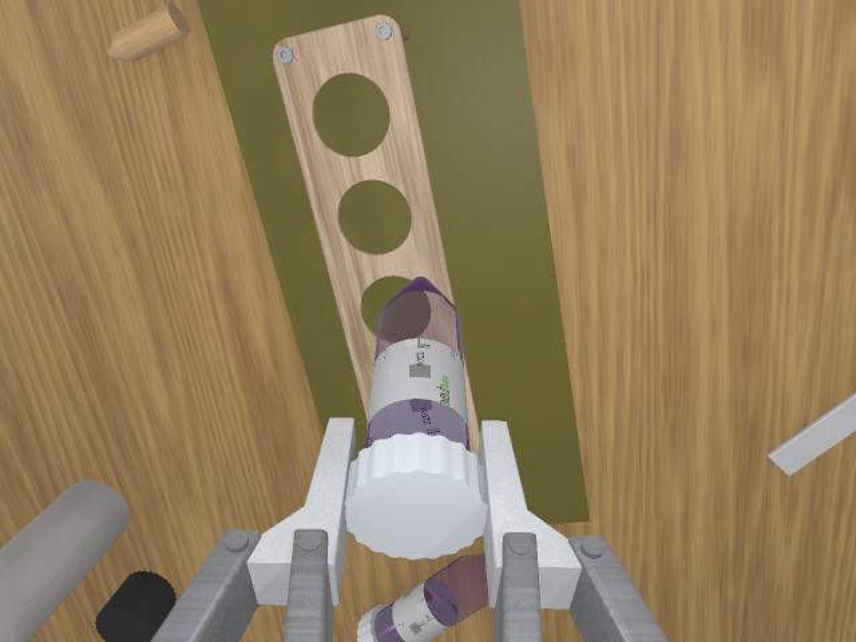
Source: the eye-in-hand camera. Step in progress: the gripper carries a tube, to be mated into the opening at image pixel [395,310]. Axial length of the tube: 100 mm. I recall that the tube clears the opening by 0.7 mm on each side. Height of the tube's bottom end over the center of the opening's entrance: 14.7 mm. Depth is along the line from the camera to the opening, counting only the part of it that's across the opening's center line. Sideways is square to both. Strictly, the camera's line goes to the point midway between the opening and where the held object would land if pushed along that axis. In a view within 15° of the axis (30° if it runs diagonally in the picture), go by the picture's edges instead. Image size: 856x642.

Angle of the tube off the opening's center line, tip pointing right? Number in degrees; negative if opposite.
-14

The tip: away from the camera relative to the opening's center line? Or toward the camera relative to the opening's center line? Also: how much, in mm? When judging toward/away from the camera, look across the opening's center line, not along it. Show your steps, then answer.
Tip at (420,284), opening at (395,310)
Gap along the axis ≈ 14.7 mm
Pushed straight in, it lands at (426,273)
Its miss has a component of 47.0 px toward the camera
Scale that way ≈ 2.37 px/mm
Offset = 47.0 / 2.37 = 19.8 mm
Answer: 19.8 mm toward

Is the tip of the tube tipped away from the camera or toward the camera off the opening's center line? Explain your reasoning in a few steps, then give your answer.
Tip at (420,284)
50 mm back along its center line: (418,375)
If it were straight, that would be at (396,334)
The difference has a component of 29.1 px away from the camera
At about 3.05 px/mm, that's 29.1 / 3.05 = 9.5 mm
Its rear end leans asin(9.5 / 50) = 11° that way, so its tip points toward the camera
Answer: Toward

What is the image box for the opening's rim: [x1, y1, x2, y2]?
[360, 275, 431, 343]

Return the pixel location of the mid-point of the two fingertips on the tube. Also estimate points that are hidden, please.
(417,441)

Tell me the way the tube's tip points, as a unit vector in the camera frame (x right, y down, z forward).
[0.00, -0.60, 0.80]

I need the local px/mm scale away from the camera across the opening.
2.3

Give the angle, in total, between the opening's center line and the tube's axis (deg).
18
